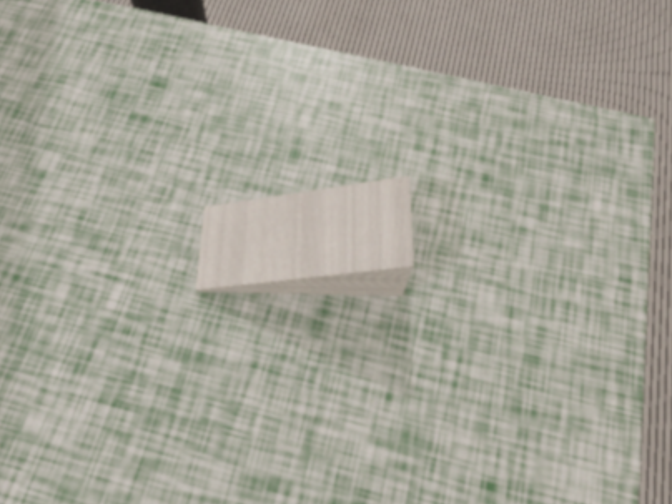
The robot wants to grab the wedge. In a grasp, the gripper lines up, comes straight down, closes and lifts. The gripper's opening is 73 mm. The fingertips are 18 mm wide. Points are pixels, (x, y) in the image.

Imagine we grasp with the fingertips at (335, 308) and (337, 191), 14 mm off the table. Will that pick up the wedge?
Yes
